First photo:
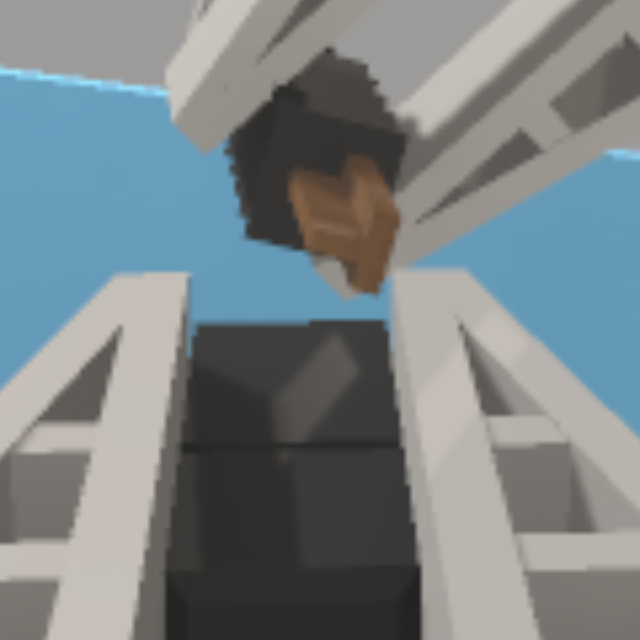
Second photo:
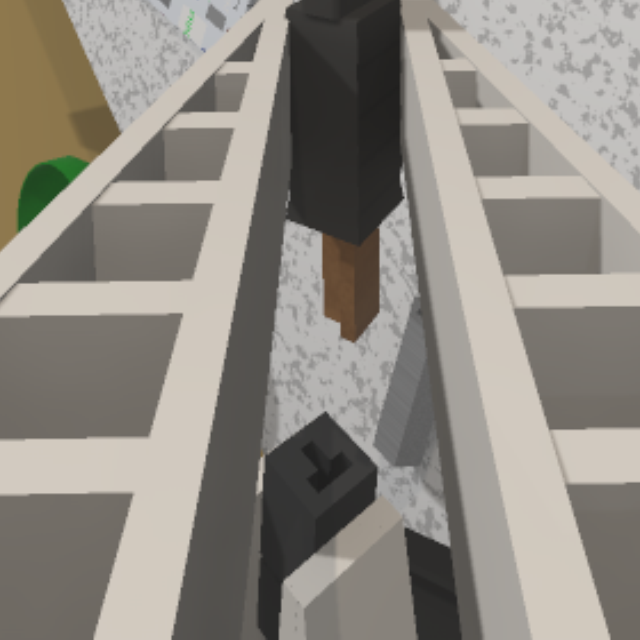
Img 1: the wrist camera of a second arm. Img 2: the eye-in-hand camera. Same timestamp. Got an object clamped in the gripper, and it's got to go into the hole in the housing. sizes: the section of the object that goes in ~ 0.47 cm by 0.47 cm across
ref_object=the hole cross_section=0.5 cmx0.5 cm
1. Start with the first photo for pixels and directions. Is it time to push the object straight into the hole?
No. Tilt the object's rear end 5 degrees right, pivoting on its tip. Roll it 16 degrees clockwise, as seen from its rear end. Move the object 3.5 mm left and 0.7 mm away from the camera. Then slide it straight in.
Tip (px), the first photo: [351, 248]
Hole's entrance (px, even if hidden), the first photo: [291, 413]
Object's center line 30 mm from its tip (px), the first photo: [297, 111]
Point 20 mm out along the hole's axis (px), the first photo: [290, 267]
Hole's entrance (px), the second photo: [321, 461]
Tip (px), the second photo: [346, 320]
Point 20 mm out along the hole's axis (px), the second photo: [330, 301]
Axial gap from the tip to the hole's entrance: 20.6 mm
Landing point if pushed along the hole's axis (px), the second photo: [336, 489]
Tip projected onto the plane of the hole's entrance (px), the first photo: [365, 394]
